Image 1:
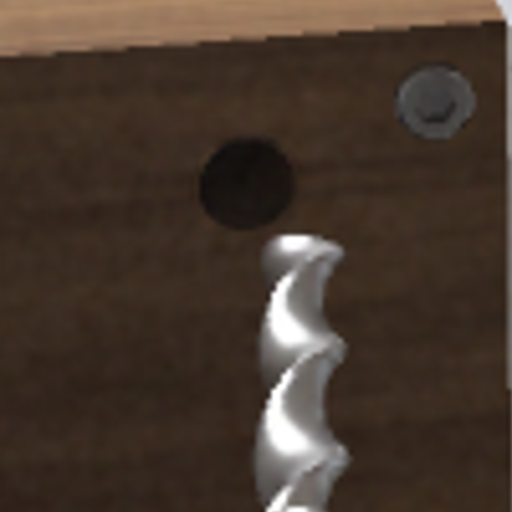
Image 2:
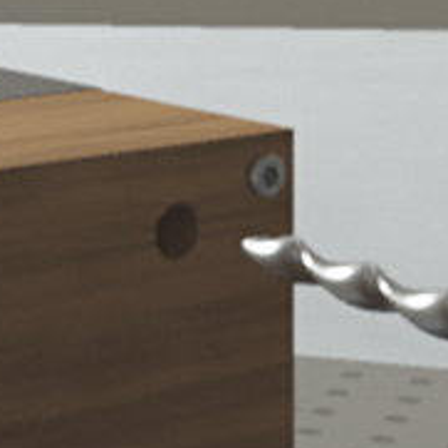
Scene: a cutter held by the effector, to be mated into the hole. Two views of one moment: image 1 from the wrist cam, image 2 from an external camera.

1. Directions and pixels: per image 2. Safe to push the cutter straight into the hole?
No. Tilt the cutter's tail end 3 degrees up in the image and 7 degrees farther from the camera, pivoting on its leading end. Move the cutter 1.0 mm down in the image and 2.4 mm closer to the camera. Then guide it straight in.
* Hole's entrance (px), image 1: x=247, y=189
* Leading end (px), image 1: x=304, y=253
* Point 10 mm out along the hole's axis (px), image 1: x=263, y=244
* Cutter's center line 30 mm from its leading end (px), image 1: x=302, y=463
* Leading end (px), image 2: x=260, y=247
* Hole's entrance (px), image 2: x=179, y=233
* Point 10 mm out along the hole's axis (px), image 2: x=232, y=247
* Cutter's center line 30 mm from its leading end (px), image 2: x=415, y=302
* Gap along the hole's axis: 12.3 mm
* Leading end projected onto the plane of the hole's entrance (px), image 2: x=195, y=230
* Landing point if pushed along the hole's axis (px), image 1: x=283, y=185
